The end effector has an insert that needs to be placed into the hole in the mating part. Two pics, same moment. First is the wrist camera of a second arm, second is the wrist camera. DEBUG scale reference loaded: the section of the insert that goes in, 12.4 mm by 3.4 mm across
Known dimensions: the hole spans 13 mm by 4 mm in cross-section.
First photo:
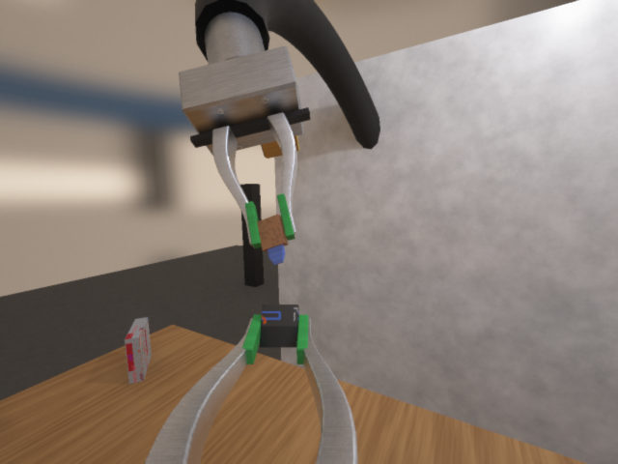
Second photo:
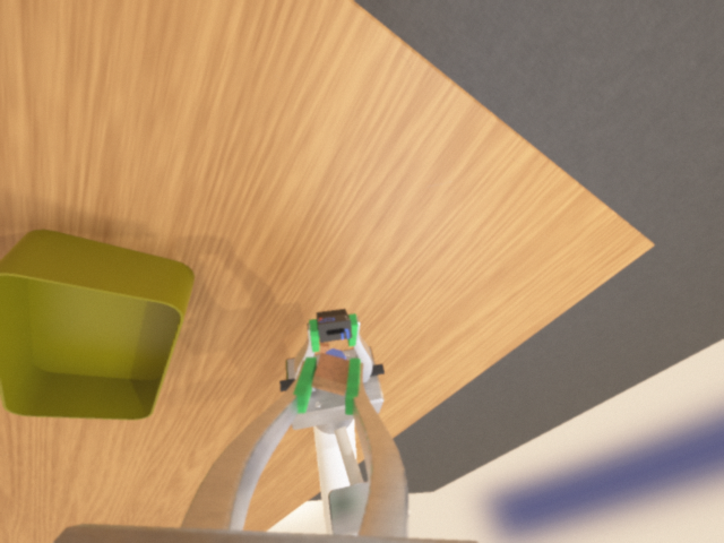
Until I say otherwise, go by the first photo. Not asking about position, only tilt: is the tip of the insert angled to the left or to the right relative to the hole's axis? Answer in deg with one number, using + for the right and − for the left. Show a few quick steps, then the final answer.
Tip at [278, 263]
30 mm back along its center line: [270, 223]
If it were straight, that would be at [280, 222]
The difference has a component of 10.3 px to the left
At about 1.42 px/mm, that's 10.3 / 1.42 = 7.3 mm
Its rear end leans asin(7.3 / 30) = 14° that way, so its tip points to the right
Answer: 14
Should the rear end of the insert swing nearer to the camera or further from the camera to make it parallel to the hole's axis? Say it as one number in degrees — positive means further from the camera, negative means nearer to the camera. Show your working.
Tip at [278, 263]
30 mm back along its center line: [270, 223]
If it were straight, that would be at [280, 222]
The difference has a component of 0.4 px nearer to the camera
At about 0.57 px/mm, that's 0.4 / 0.57 = 0.7 mm
Its rear end leans asin(0.7 / 30) = 1° that way, so its tip points further from the camera
Answer: 1
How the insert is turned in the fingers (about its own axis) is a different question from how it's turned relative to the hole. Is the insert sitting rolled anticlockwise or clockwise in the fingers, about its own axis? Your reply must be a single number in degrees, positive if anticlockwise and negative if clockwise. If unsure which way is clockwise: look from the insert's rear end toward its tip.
-16
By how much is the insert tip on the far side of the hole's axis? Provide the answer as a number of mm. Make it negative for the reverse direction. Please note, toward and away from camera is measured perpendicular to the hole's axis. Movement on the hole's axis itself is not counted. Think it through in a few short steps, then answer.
The first photo: tip at [278, 263], hole at [281, 306]
The second photo: tip at [336, 350], hole at [335, 331]
Let g be the gap along the axis, d the offset away from the first photo's camera, and s the offset to the right in the first photo
s ≈ -2.7 mm
In the first photo it looks 27.5 mm out along the axis: 0.99 g - 0.12 d = 27.5
In the second photo it looks 10.8 mm out along the axis: 0.42 g - 0.9 d + 0.07 s = 10.8
Solving: g = 27.9 mm, d = 0.8 mm
Answer: 0.8
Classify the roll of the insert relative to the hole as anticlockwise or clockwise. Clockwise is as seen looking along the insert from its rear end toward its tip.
clockwise
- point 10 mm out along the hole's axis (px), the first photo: [281, 290]
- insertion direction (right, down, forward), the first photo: [0.00, 0.93, -0.38]
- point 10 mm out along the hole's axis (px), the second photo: [337, 337]
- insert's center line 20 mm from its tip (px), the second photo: [332, 370]
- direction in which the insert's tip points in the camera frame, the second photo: [0.03, -0.29, 0.96]
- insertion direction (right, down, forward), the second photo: [-0.20, -0.23, 0.95]
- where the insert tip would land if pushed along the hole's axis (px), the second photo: [331, 331]
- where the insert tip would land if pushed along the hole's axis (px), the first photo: [276, 306]
